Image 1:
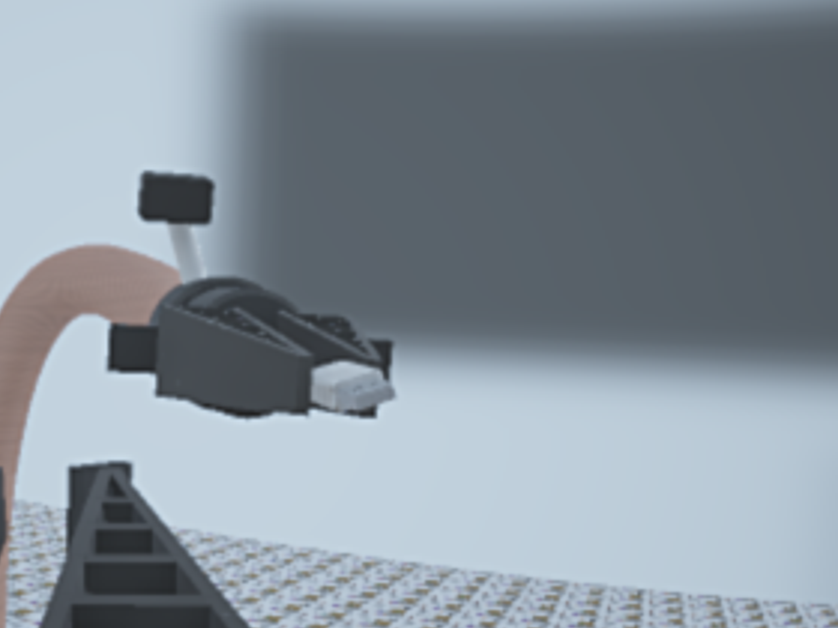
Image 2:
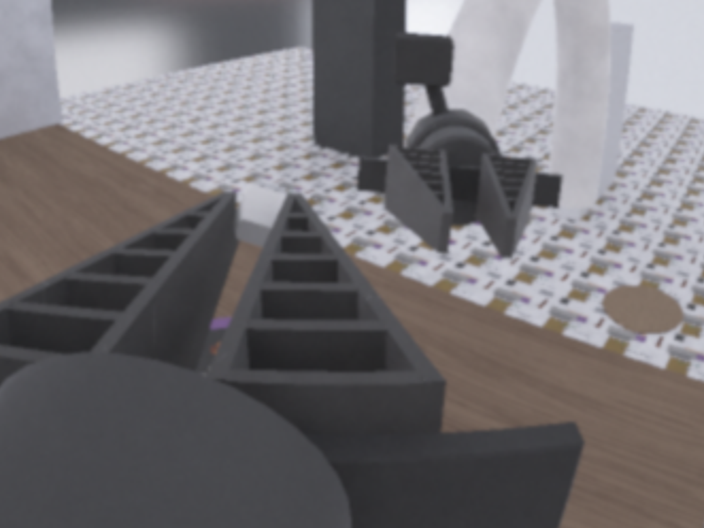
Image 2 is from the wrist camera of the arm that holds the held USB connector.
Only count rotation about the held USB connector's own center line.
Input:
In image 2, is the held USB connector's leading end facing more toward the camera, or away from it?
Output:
away

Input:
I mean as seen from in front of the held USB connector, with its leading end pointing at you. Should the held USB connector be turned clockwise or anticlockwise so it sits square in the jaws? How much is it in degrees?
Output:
clockwise, 18.5°

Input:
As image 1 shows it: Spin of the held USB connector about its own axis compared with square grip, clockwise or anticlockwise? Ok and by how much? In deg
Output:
anticlockwise, 18.5°
